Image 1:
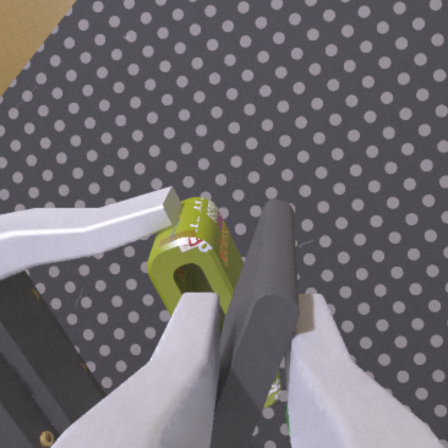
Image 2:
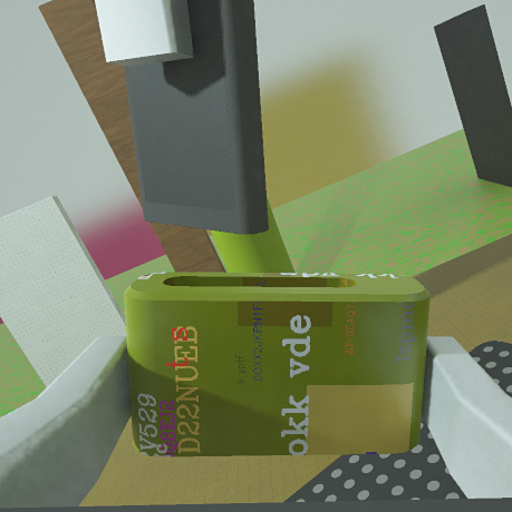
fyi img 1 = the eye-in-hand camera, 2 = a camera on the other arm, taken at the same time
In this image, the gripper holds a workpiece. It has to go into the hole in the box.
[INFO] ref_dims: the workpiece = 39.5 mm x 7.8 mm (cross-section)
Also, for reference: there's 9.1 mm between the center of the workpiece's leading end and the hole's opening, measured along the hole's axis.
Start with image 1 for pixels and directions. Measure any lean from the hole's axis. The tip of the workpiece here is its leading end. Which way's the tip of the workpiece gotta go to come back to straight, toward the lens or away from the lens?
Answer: Toward
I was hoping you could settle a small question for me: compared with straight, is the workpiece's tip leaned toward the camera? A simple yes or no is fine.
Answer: No
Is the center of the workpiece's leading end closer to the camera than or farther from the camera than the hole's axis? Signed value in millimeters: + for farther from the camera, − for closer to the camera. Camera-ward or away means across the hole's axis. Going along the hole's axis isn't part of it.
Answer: -22
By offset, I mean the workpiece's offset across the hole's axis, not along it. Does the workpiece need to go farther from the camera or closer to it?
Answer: Farther from the camera, by 22 mm.
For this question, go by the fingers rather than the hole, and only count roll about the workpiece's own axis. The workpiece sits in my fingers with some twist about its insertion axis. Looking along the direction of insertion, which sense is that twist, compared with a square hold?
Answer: Clockwise
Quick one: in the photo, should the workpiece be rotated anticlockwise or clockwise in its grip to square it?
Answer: It should be rotated anticlockwise in its grip.
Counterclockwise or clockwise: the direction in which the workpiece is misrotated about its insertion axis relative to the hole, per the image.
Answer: clockwise
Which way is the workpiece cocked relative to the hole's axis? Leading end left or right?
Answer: Right
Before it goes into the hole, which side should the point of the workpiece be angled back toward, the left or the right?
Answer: It should be angled back toward the left.
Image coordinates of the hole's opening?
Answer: (213, 323)
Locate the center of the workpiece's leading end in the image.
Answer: (257, 269)
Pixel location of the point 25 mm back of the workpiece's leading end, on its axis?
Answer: (253, 316)
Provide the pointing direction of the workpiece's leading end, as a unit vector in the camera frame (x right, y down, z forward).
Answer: [-0.02, -0.32, 0.95]
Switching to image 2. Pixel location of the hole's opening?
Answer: (261, 281)
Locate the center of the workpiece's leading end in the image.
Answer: (202, 224)
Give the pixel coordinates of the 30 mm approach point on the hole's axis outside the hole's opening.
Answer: (261, 134)
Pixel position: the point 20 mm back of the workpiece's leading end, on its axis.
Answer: (193, 138)
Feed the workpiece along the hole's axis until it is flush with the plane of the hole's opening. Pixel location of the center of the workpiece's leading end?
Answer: (203, 261)
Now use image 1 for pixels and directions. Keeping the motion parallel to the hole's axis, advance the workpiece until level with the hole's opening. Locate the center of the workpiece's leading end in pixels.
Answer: (256, 254)
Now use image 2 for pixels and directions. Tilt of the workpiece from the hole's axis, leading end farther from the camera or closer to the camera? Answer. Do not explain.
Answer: Farther
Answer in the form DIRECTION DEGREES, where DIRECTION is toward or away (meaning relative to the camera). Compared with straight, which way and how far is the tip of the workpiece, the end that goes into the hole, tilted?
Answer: away 2
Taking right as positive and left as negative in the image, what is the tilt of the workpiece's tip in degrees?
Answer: 4°
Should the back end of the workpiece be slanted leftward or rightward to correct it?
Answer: It should be slanted rightward.
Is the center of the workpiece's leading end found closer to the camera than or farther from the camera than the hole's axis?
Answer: Farther
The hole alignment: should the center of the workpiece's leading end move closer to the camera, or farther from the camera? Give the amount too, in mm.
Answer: 21 mm closer
